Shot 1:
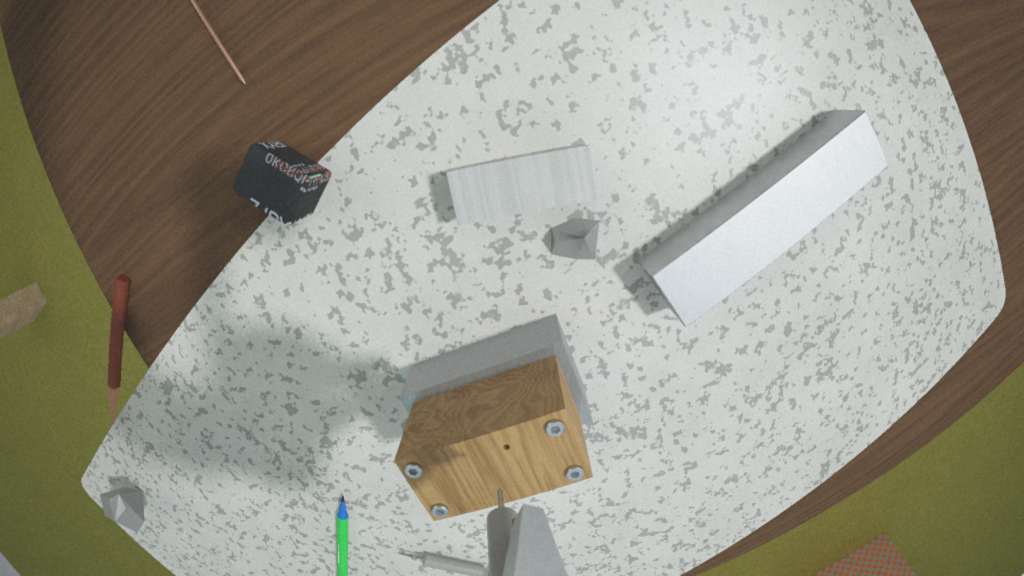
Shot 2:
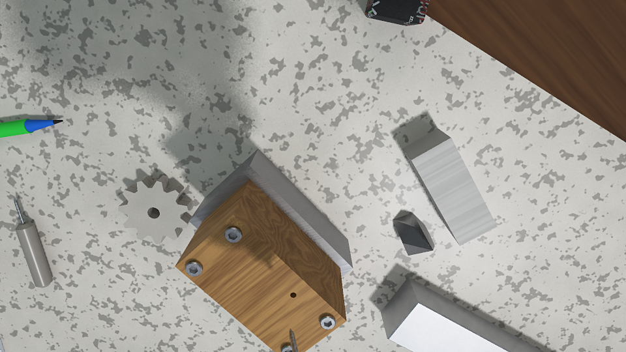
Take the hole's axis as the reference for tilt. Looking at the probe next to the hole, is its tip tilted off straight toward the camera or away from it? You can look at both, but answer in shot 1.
Its tip is tilted off away from the camera.

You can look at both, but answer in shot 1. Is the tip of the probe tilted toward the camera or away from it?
away

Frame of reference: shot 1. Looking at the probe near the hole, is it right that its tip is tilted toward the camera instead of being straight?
No

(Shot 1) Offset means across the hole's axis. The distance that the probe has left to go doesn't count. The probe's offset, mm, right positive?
-1.9 mm

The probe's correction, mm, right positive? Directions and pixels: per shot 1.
1.9 mm

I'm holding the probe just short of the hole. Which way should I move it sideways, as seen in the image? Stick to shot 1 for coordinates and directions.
Right.

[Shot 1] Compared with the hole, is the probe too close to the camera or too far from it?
Too close

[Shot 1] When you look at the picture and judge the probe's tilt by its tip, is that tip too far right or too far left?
The tip is too far left.

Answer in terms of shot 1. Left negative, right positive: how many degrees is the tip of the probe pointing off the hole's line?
-4°
